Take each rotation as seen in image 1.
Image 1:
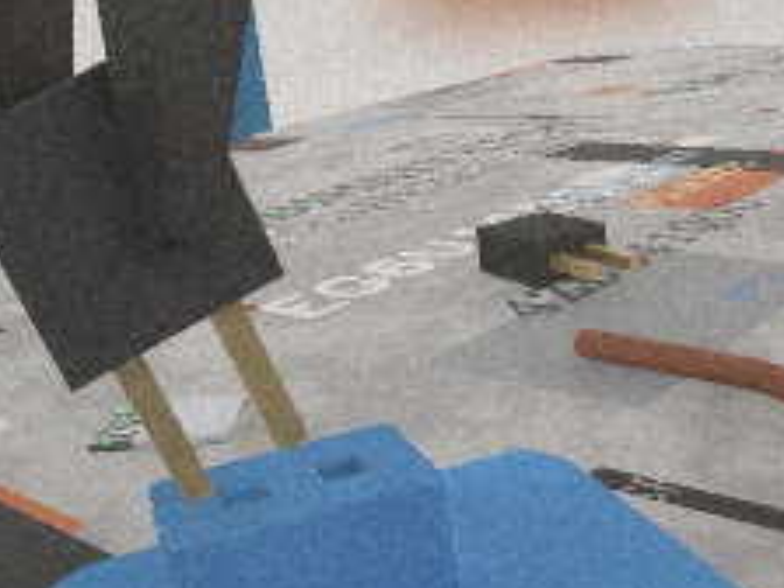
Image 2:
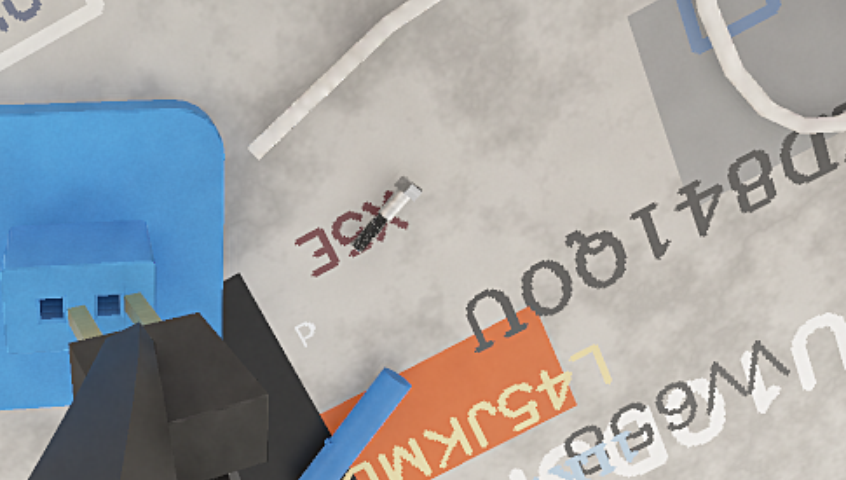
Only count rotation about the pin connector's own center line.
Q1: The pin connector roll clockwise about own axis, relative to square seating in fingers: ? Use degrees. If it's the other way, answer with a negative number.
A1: +28

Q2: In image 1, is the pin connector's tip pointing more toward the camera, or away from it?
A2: Away
